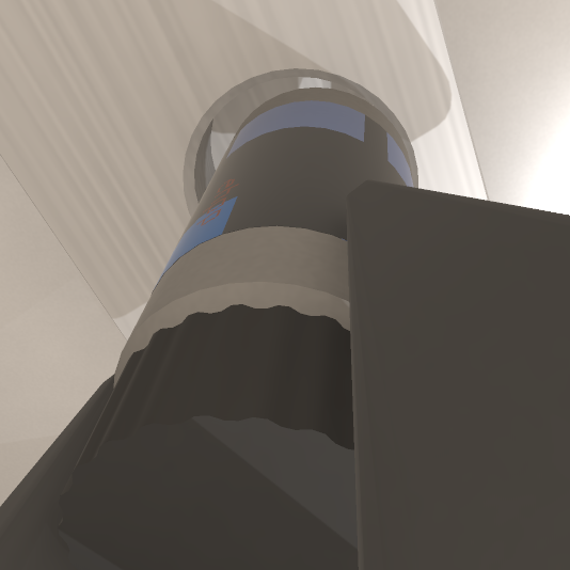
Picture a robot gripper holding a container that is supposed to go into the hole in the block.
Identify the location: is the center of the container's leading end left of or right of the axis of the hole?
right
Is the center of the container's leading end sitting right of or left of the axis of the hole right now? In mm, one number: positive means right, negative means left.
2.7
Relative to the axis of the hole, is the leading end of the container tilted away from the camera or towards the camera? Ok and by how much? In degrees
1 degree towards
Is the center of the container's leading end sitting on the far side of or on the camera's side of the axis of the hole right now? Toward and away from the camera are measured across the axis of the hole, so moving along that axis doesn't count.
camera's side
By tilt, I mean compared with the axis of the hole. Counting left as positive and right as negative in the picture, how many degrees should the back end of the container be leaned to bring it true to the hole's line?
-3°
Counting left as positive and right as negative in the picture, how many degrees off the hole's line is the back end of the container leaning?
3°
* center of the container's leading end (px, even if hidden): [318, 177]
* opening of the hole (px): [300, 190]
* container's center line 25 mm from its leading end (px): [304, 255]
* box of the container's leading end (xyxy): [241, 97, 397, 246]
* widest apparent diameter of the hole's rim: 216 px
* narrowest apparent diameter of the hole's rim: 202 px
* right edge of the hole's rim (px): [407, 199]
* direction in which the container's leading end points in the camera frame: [0.07, -0.57, 0.82]
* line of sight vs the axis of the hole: 23 degrees
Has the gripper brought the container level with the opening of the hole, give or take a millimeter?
yes
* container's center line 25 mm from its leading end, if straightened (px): [315, 253]
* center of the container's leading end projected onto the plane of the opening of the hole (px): [319, 175]
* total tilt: 3 degrees
